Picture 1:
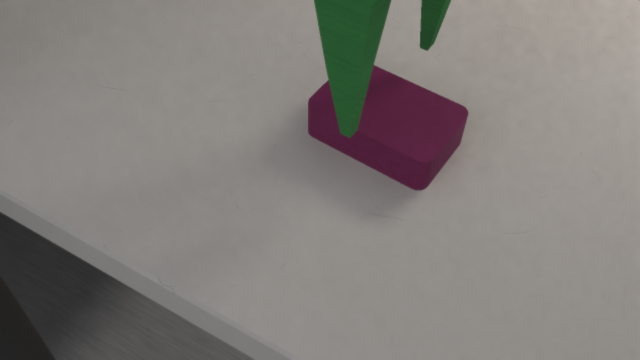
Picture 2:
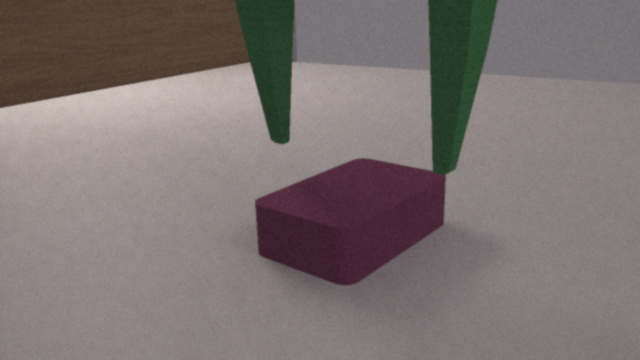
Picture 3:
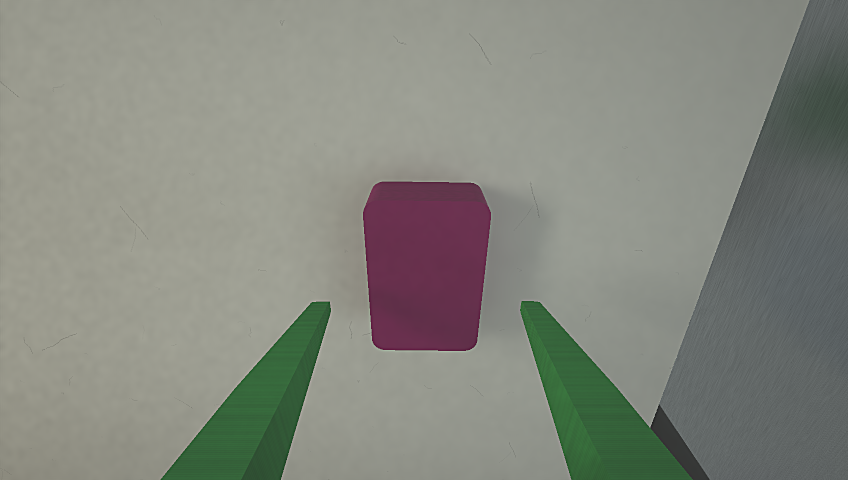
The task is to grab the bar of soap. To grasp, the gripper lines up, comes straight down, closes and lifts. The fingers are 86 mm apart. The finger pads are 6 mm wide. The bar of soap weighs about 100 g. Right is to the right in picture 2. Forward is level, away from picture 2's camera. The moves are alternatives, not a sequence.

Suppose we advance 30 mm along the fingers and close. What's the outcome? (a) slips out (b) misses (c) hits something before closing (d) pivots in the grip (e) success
e

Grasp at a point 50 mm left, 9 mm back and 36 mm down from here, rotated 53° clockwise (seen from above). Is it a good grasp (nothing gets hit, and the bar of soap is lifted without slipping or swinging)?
No

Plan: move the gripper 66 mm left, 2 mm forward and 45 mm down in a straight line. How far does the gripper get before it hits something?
About 28 mm

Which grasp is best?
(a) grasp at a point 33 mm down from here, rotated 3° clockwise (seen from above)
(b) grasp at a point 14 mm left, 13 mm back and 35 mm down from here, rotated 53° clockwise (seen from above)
(a)

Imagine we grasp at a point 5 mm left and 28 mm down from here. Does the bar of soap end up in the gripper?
Yes.

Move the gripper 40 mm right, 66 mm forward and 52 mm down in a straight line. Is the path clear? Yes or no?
No

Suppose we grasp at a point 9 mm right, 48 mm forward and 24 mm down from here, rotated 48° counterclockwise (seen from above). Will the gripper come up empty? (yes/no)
yes

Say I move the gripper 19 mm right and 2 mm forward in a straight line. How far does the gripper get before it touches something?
All the way

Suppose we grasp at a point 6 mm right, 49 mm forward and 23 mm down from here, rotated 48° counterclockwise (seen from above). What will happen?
A finger catches its edge, and pushes it aside.

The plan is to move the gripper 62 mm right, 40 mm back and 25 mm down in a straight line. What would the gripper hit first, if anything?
The bar of soap
